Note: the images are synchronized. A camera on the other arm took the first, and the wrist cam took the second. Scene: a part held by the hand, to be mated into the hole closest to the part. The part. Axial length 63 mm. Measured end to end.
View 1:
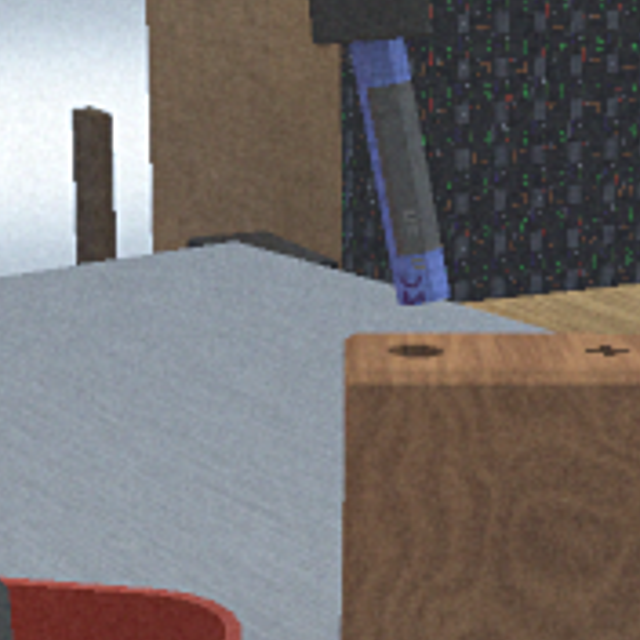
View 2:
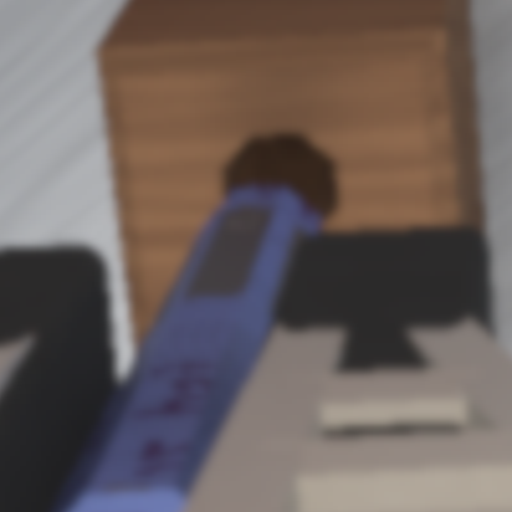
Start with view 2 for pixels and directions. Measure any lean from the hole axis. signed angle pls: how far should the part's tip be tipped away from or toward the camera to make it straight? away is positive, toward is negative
-11°
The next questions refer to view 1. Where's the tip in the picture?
x=423, y=299
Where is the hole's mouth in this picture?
x=416, y=349
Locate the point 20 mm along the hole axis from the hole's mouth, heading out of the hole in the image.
x=418, y=215
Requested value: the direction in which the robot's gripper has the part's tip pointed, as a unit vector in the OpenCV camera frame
[0.20, 0.95, 0.22]
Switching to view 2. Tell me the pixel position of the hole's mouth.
x=279, y=189
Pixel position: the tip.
x=263, y=244
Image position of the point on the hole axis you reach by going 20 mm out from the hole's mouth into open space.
x=245, y=308
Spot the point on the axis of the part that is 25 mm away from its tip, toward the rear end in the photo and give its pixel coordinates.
x=229, y=338
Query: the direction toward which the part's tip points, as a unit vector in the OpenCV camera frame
[-0.07, -0.11, 0.99]
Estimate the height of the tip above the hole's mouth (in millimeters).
8
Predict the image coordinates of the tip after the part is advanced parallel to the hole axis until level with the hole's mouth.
x=275, y=202
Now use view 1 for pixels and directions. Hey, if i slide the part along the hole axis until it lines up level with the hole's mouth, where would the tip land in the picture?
x=422, y=350
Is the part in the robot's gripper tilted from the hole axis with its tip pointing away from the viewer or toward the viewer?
Toward
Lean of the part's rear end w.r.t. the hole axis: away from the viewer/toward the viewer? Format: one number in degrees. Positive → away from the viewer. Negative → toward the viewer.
2
